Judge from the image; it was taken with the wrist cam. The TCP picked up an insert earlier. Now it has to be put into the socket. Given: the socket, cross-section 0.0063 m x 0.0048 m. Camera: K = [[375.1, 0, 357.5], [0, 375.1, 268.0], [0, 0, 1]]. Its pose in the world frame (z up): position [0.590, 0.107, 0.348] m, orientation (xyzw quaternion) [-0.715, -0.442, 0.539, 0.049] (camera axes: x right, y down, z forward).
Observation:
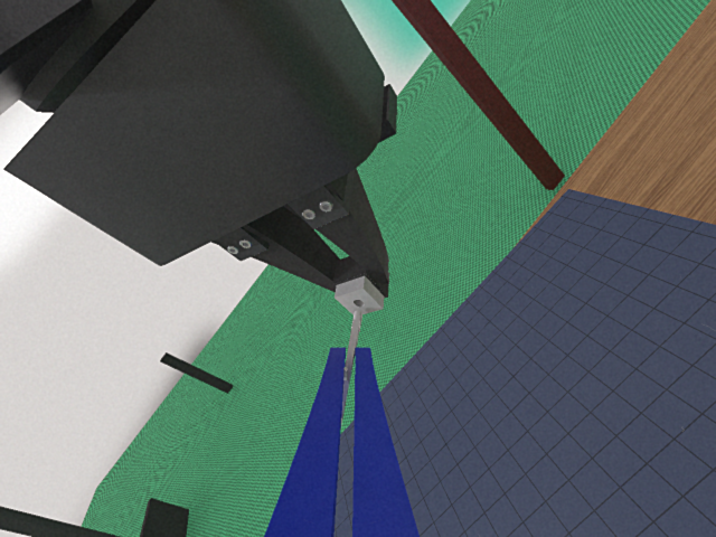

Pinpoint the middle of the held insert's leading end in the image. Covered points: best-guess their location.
x=358, y=313
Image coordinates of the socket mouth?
x=358, y=303
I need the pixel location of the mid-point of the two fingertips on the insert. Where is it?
x=350, y=351
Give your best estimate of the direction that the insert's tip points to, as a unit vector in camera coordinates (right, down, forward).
[0.15, -0.71, 0.69]
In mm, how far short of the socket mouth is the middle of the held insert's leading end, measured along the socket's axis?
2.4 mm
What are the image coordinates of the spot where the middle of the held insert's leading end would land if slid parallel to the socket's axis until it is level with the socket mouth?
x=358, y=310
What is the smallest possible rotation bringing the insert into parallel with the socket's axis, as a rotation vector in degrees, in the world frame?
[1, 4, -1]
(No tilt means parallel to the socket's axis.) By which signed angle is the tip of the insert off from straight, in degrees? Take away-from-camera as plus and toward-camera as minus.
+4°
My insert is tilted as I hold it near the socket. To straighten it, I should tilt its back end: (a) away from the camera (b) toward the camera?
a
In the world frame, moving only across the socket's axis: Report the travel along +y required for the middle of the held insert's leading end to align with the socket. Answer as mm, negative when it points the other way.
4.1
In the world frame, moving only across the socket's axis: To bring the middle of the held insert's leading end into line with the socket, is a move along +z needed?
yes
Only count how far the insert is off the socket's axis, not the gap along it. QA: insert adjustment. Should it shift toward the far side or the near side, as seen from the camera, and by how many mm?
Near side, 5.9 mm
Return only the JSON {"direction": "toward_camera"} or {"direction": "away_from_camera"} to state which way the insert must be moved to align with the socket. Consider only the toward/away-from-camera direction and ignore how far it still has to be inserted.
{"direction": "toward_camera"}
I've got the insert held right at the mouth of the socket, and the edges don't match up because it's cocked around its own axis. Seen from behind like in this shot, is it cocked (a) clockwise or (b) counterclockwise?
a
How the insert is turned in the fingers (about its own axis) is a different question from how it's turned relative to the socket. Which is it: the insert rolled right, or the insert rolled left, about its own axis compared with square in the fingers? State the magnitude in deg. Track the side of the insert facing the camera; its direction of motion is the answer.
Can't tell exactly from this view: probably between 13° left and 26° right. A closer look or another angle would help.
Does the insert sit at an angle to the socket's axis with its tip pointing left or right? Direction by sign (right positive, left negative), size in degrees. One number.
3
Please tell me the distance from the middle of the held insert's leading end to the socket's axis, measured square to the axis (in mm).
5.9
